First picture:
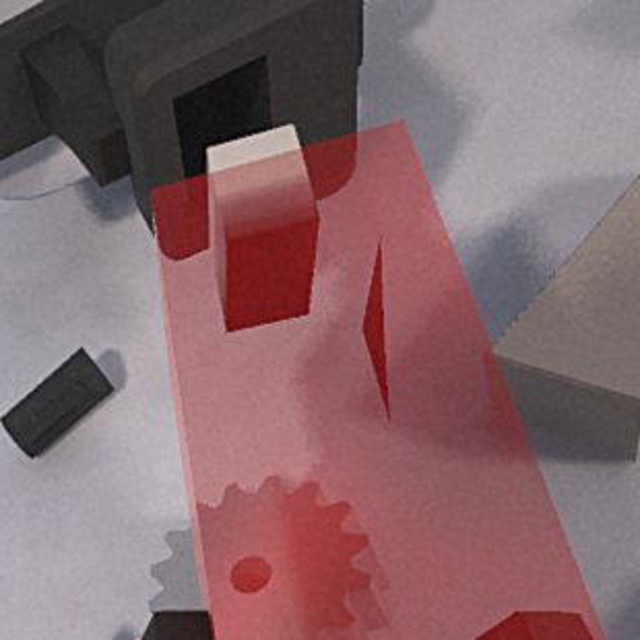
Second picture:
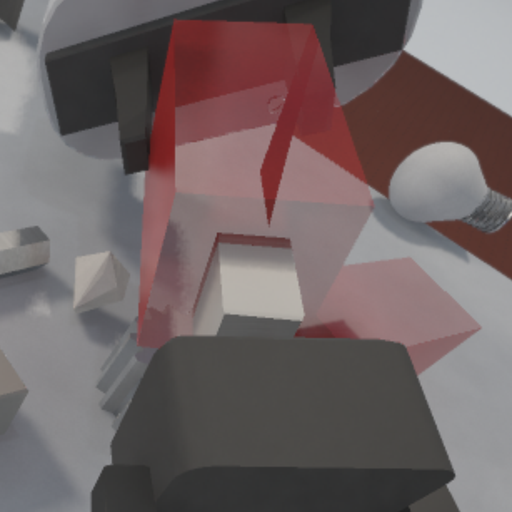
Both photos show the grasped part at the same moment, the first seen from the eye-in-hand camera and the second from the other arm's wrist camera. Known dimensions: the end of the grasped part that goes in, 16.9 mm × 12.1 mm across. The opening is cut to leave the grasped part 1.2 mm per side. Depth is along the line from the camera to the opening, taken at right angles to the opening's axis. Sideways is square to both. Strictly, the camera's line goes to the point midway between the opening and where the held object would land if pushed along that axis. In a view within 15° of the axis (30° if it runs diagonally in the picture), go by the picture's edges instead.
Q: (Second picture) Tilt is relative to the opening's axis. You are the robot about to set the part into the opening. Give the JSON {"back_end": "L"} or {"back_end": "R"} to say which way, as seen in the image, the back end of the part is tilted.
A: {"back_end": "R"}
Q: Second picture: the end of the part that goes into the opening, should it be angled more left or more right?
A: right
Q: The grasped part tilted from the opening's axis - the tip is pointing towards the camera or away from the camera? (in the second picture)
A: Towards
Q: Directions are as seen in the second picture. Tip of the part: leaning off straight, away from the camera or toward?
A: Toward
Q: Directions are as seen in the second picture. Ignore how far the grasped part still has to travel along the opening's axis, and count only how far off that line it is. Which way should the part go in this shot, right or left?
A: It should go right.
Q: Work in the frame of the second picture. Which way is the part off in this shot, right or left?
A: It's off to the left.
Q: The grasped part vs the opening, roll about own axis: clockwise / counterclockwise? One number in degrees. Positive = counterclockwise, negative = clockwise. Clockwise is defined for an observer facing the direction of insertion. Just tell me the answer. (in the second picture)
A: -4
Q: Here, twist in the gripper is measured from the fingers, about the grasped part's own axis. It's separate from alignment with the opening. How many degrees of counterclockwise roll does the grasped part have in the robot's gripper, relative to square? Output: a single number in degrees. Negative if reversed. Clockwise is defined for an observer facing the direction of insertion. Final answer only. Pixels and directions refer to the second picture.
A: 17
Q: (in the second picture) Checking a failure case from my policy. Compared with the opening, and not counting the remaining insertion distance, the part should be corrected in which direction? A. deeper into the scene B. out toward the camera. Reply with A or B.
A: B
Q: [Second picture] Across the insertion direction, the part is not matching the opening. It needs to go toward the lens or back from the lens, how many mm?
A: Toward the lens, 2.7 mm.
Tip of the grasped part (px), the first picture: [247, 186]
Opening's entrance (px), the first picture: [226, 141]
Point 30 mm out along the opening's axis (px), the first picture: [295, 229]
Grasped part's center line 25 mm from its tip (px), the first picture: [274, 300]
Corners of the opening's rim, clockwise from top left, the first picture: [172, 99], [266, 53], [275, 179], [191, 217]
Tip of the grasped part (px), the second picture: [245, 355]
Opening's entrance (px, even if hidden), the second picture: [266, 391]
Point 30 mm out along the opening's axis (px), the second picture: [230, 247]
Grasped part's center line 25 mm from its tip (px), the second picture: [236, 262]
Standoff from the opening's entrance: 9.3 mm
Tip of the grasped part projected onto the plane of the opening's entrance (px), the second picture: [257, 403]
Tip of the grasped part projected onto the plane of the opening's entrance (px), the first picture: [228, 161]
